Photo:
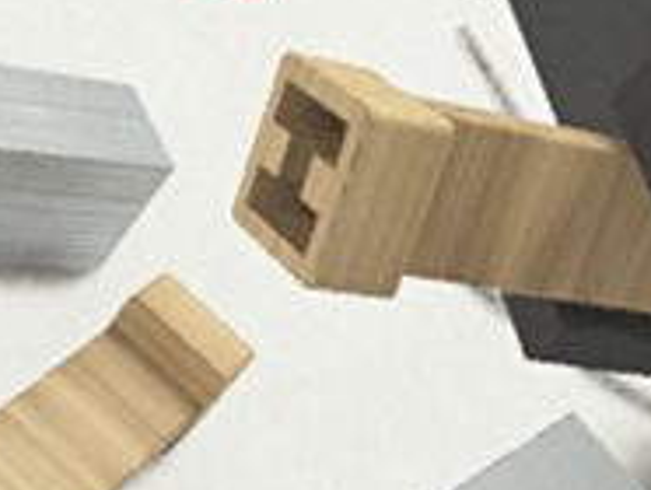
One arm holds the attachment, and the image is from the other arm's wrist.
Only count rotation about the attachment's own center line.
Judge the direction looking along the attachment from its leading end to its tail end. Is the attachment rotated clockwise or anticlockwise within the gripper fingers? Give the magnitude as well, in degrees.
Anticlockwise, 28.9 deg

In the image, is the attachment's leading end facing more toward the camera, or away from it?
Toward
